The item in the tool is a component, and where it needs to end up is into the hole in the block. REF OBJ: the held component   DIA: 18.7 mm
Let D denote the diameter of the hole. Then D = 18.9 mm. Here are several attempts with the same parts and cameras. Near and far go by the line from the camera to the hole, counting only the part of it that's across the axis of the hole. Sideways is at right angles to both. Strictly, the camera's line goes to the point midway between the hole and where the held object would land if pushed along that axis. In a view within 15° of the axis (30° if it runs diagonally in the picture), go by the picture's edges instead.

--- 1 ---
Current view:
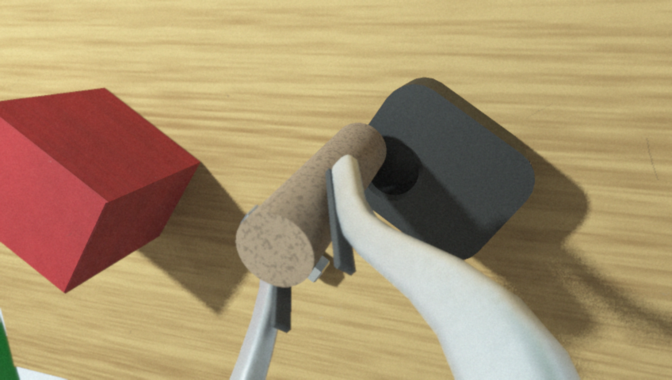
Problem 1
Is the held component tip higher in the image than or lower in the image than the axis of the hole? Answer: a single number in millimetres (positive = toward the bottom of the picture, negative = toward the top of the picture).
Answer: -10
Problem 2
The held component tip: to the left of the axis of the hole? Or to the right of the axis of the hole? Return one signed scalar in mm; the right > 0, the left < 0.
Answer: -10
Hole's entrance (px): (392, 171)
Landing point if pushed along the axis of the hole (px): (366, 143)

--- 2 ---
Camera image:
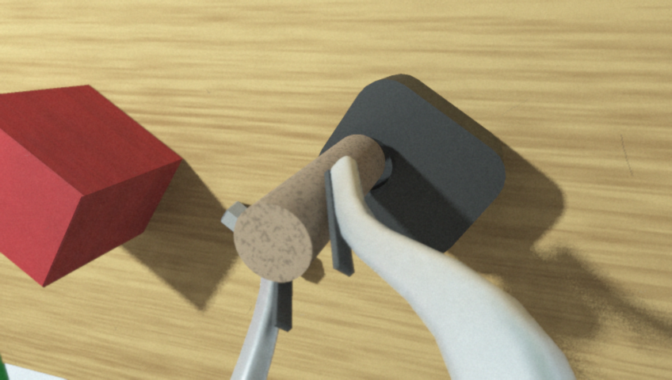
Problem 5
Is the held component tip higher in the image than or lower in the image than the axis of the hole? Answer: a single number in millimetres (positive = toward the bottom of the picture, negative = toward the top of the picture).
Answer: -4
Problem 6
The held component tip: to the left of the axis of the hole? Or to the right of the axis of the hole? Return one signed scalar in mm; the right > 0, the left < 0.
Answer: -1
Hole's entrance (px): (365, 166)
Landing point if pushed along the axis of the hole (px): (364, 155)

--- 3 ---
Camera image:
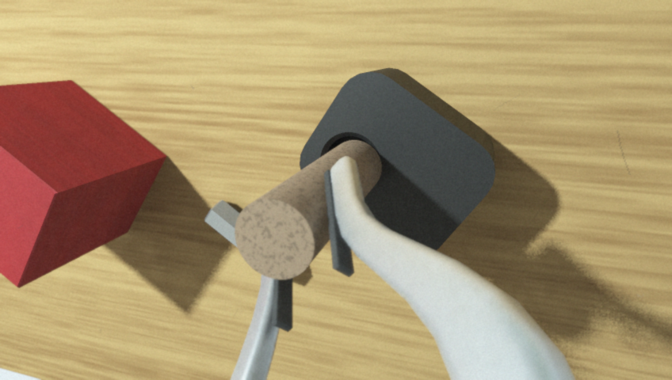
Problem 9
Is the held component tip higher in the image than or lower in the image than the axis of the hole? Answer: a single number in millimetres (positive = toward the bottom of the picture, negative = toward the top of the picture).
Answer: 1
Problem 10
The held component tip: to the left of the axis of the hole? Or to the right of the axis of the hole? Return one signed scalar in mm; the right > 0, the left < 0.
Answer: 2
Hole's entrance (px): (349, 163)
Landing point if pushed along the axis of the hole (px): (355, 166)

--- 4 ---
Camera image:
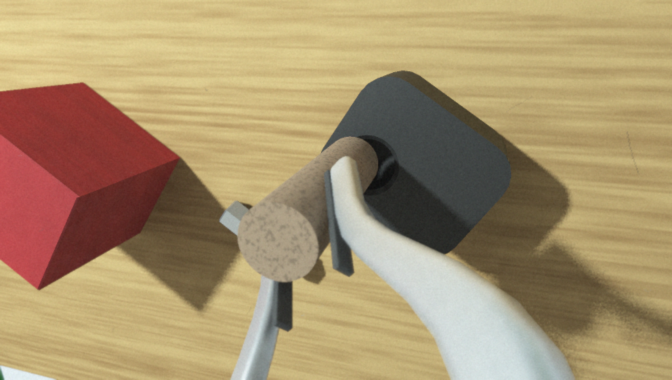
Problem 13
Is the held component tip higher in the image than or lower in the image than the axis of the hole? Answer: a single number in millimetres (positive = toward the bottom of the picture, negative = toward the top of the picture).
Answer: -2
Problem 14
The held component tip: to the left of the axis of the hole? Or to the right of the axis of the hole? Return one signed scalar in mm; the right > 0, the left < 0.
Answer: -5
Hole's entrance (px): (368, 165)
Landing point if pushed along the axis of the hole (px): (355, 159)

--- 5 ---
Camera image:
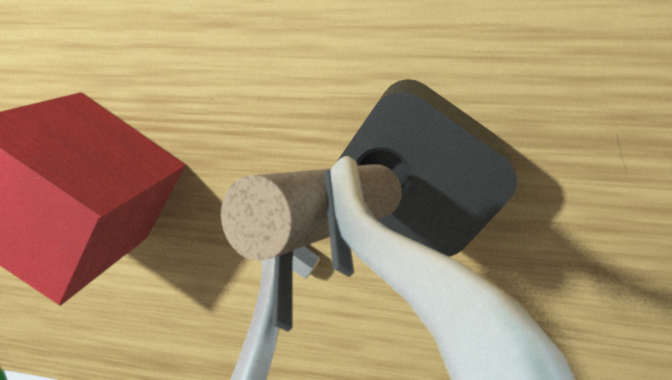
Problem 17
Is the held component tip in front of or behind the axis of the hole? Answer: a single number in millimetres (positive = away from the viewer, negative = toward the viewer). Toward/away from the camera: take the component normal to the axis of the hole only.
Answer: 0
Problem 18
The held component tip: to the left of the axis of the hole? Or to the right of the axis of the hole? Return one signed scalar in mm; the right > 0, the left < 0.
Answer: 0
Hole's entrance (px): (381, 175)
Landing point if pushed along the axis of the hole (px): (381, 175)

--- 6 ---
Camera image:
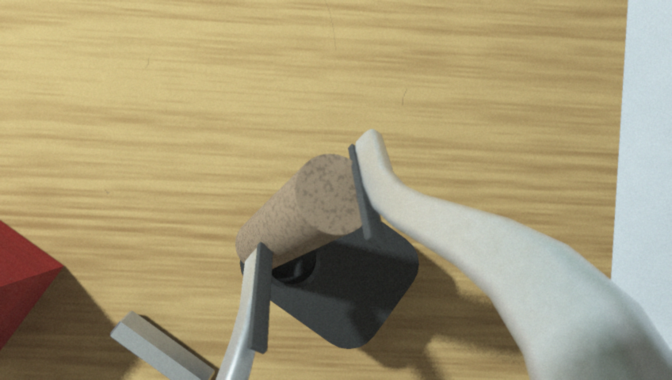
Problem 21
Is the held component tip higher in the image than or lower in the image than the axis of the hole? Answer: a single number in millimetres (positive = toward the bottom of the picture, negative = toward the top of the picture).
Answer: -8
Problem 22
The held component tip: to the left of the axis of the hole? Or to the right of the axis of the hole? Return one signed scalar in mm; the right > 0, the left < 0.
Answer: -9
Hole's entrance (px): (290, 260)
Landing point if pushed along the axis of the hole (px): (265, 240)

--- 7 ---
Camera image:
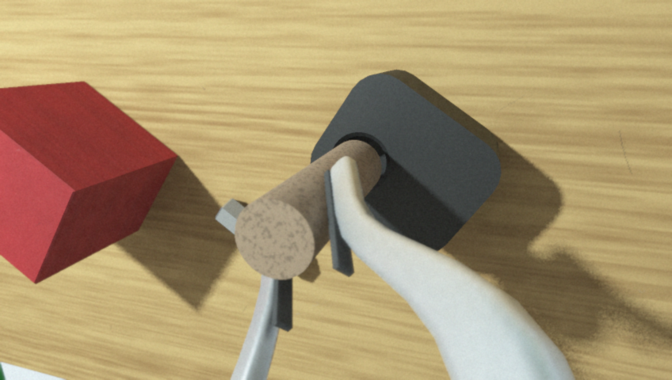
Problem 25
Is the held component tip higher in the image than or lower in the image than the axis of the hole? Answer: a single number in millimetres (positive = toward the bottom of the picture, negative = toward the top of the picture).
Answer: 0
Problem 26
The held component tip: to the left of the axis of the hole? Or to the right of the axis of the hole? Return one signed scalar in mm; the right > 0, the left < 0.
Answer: 0
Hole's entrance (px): (359, 162)
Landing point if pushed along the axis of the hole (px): (359, 162)

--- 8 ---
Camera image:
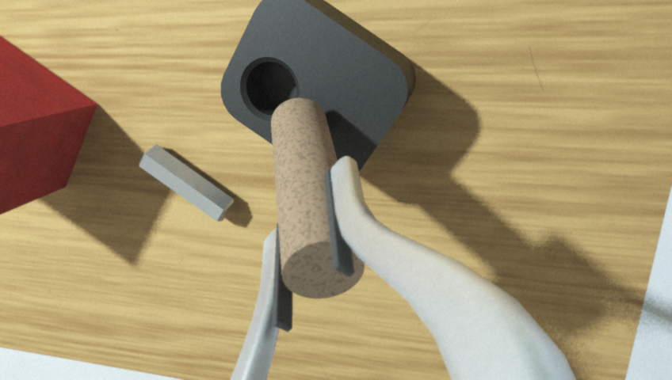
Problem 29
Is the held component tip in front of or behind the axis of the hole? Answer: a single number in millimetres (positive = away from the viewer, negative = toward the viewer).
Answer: -7
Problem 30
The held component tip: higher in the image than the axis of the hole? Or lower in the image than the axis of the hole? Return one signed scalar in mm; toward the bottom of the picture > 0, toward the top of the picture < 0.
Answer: 14
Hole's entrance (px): (269, 89)
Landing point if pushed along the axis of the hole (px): (305, 118)
